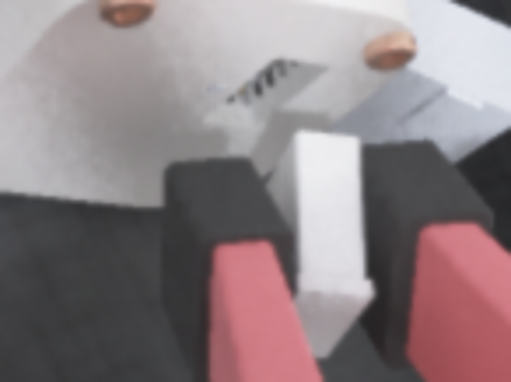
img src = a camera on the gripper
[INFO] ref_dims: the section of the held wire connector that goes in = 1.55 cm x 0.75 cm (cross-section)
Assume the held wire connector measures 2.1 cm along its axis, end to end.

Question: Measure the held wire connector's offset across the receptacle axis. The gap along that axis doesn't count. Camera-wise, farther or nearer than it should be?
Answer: Farther
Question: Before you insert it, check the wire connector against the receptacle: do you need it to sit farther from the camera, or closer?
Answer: Closer
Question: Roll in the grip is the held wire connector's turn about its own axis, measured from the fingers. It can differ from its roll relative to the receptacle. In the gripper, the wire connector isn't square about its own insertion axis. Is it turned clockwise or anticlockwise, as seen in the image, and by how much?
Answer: clockwise, 5°
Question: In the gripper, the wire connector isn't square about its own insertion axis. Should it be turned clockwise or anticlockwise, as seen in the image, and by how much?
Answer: anticlockwise, 5°
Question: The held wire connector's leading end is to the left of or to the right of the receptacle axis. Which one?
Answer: Right
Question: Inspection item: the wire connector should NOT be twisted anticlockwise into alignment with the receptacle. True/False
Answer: True
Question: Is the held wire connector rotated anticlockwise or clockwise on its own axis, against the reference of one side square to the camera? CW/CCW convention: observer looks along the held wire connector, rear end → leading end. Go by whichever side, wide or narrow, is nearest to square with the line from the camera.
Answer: Clockwise
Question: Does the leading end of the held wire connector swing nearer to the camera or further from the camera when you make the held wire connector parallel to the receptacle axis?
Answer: Nearer
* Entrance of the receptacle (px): (264, 94)
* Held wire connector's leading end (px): (308, 166)
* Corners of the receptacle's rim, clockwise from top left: (200, 121), (275, 57), (332, 66), (254, 129)
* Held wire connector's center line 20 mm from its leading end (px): (313, 318)
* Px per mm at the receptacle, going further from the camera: 3.8
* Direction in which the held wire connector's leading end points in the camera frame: [0.07, -0.90, 0.43]
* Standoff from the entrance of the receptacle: 9 mm
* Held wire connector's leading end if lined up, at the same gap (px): (277, 161)
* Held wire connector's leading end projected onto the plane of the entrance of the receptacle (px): (295, 100)
